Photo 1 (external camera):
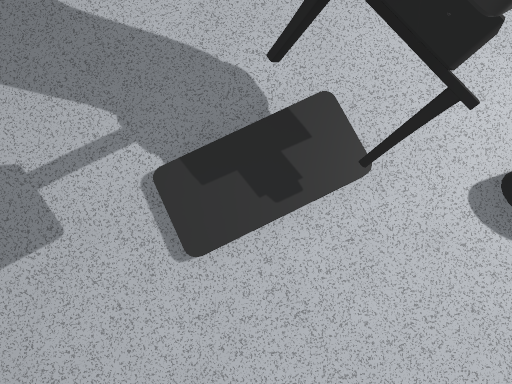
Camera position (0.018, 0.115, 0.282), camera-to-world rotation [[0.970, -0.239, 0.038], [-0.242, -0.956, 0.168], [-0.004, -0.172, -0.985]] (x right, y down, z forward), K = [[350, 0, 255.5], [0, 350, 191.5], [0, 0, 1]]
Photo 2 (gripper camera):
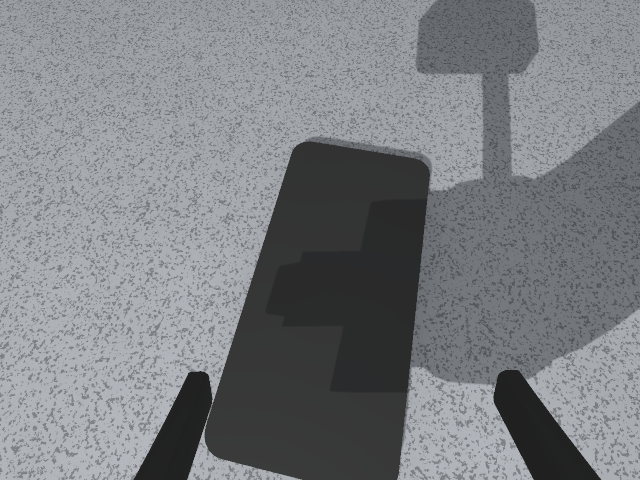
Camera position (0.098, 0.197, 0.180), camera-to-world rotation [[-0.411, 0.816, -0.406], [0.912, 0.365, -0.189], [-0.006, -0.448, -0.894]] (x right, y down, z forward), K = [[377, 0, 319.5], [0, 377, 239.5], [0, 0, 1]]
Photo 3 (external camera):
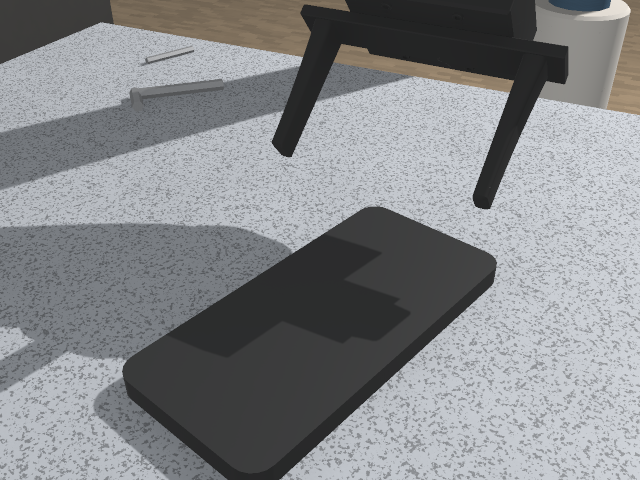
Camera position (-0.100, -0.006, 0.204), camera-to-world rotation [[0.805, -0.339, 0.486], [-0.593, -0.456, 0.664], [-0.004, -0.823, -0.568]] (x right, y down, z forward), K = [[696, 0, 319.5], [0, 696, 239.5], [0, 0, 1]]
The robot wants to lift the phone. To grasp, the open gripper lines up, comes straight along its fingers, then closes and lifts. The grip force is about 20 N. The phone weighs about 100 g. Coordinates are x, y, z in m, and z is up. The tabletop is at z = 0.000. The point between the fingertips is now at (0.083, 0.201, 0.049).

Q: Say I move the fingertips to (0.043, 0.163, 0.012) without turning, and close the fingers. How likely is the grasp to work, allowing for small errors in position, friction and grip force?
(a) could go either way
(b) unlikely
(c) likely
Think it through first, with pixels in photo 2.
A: Open fingertips: (206, 277) and (402, 276)
Their height above the table: 0.012 m
Way in: a finger hits the phone at (412, 294).
Answer: b
